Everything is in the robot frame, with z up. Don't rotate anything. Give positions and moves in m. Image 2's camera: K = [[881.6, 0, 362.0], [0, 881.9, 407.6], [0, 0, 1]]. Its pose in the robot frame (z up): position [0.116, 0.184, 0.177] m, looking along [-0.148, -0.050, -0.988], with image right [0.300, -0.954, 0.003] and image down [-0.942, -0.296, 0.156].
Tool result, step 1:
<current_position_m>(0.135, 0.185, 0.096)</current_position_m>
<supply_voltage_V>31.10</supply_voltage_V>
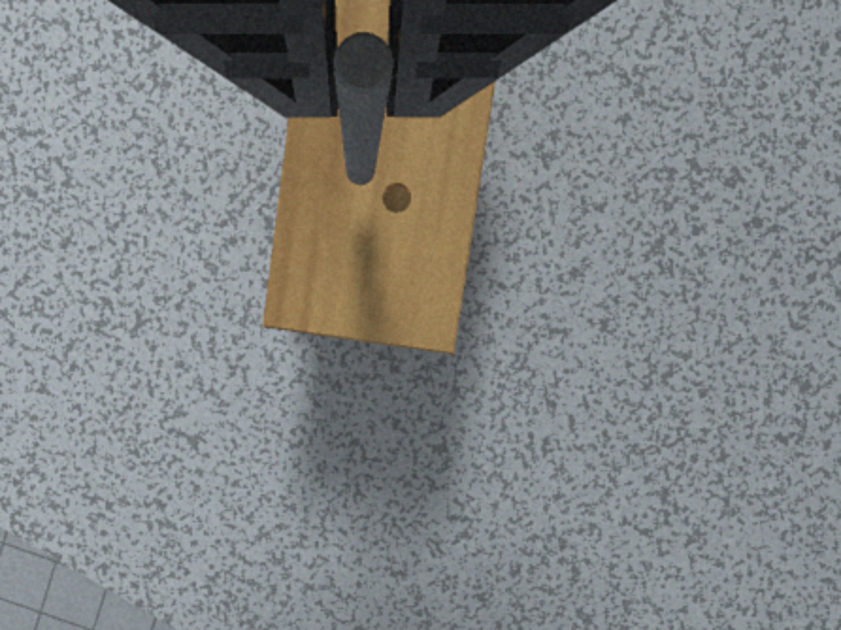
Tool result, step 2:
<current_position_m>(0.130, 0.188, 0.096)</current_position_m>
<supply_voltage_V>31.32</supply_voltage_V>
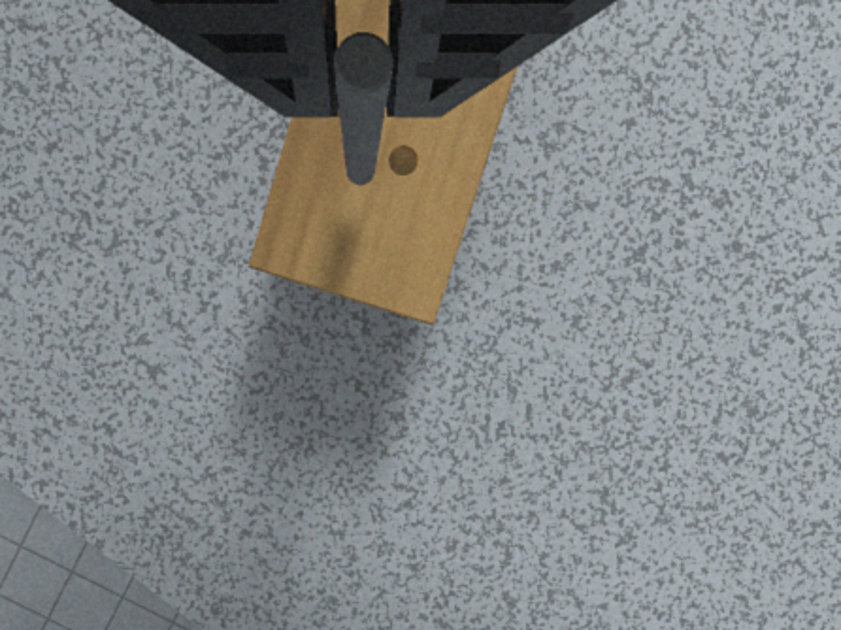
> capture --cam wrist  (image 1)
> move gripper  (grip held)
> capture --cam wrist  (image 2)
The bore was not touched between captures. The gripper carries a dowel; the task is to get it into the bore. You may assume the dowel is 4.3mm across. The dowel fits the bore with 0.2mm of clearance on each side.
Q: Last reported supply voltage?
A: 31.32 V
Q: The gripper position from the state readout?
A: (0.130, 0.188, 0.096)
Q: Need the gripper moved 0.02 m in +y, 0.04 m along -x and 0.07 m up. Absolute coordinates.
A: (0.090, 0.208, 0.166)
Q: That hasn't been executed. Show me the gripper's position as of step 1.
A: (0.135, 0.185, 0.096)
